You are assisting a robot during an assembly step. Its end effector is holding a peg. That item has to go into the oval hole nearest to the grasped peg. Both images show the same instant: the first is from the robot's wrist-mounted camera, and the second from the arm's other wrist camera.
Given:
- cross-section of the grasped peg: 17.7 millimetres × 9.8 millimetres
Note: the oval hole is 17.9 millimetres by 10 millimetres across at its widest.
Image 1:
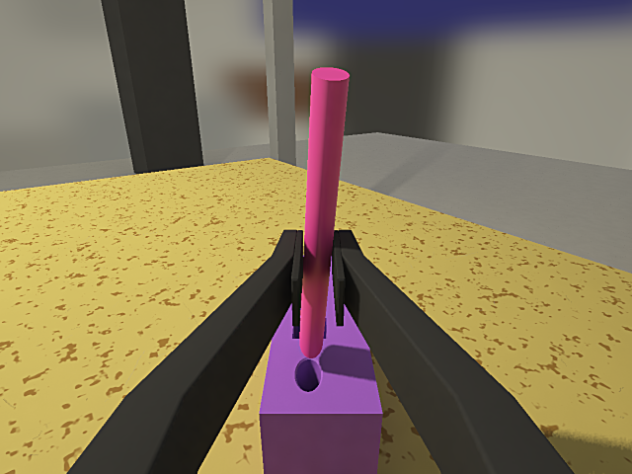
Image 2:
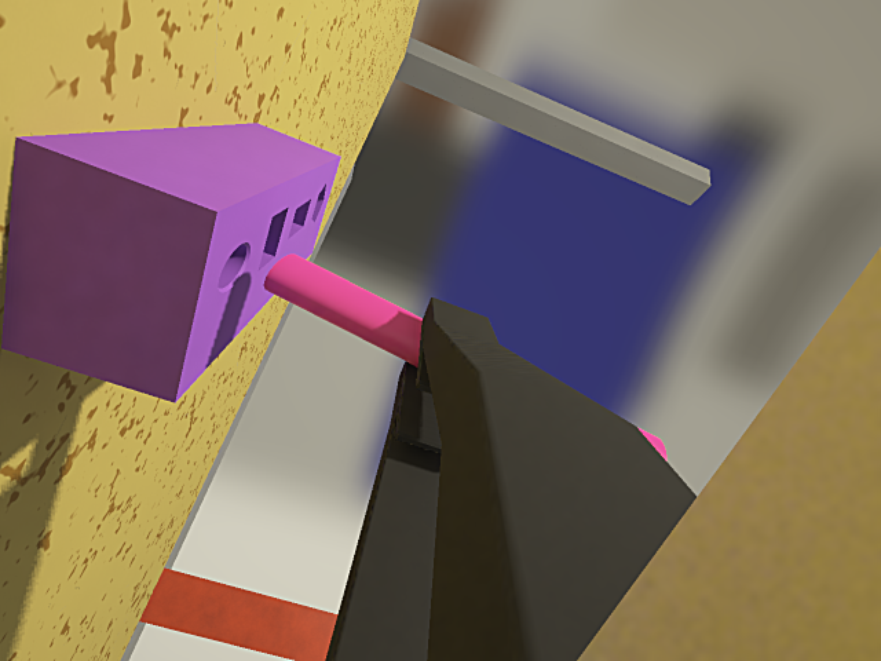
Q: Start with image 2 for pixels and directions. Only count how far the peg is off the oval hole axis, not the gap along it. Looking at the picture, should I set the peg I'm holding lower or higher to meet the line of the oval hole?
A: lower

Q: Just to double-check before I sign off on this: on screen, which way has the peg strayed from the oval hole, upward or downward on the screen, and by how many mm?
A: Upward, 2.6 mm

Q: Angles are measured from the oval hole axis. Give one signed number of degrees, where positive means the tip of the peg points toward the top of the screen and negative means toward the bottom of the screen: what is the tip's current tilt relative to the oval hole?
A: 7

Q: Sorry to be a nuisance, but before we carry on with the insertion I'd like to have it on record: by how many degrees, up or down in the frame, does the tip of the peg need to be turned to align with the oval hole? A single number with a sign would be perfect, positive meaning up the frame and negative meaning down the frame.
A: -7°

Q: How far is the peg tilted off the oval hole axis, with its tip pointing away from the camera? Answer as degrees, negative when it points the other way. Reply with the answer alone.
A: 9

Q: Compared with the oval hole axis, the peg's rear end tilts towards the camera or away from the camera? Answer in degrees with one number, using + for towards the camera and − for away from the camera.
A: 9

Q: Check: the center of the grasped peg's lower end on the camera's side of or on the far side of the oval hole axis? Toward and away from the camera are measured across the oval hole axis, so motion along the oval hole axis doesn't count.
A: far side

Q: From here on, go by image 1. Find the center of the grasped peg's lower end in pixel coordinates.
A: (311, 340)

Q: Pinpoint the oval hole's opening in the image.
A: (308, 373)

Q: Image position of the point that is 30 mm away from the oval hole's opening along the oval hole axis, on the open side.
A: (308, 310)

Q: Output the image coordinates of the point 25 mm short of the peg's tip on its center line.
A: (314, 296)

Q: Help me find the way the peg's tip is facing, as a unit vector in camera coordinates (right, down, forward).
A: [-0.06, 0.83, 0.56]

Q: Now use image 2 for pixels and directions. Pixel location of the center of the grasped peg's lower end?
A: (282, 272)

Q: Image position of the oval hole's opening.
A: (235, 267)

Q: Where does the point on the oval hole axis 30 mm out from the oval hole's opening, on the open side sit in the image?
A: (358, 311)

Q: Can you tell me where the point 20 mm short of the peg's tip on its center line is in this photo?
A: (352, 307)

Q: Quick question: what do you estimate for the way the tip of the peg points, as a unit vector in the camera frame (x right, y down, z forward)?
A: [-0.89, -0.45, 0.02]

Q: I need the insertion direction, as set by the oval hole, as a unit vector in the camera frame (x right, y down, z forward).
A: [-0.93, -0.34, -0.14]

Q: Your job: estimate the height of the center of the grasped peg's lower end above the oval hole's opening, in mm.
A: 8.6

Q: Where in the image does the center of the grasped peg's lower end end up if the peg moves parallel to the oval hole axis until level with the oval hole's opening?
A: (248, 260)

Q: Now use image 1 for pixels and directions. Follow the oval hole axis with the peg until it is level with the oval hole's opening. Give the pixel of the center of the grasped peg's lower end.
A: (311, 357)

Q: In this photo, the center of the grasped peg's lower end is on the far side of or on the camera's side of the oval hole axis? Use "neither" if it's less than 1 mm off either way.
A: far side

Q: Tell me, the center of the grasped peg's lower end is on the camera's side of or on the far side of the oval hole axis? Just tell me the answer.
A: far side
